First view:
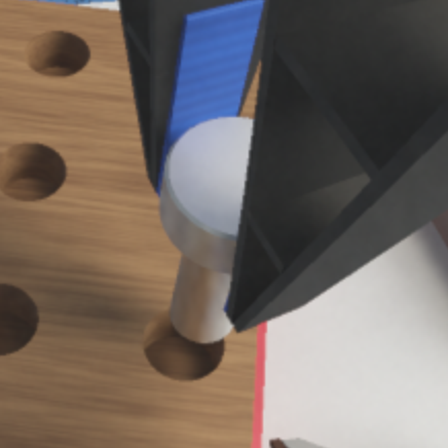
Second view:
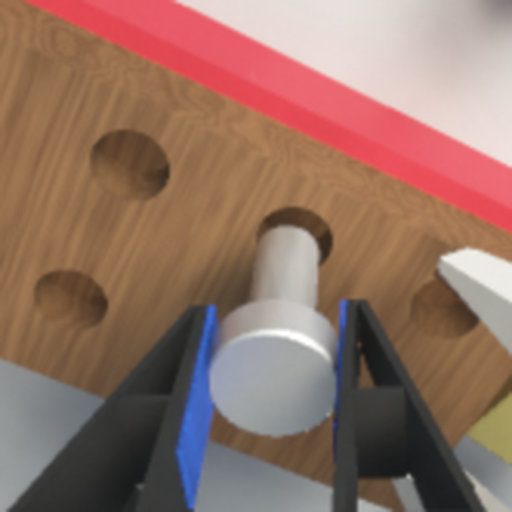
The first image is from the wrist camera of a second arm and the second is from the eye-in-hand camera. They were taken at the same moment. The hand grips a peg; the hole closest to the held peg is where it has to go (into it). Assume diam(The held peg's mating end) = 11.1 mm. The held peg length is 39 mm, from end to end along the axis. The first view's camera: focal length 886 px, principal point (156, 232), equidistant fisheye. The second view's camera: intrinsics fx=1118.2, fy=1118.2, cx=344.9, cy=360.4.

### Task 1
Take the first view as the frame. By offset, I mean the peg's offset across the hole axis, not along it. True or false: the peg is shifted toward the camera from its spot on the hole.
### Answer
False
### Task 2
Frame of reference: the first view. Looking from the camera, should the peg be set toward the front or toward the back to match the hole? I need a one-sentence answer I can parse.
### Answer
It should be set toward the front.
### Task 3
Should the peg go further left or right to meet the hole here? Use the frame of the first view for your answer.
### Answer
left
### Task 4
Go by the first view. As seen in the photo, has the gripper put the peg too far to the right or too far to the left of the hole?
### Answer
It has put it too far to the right.
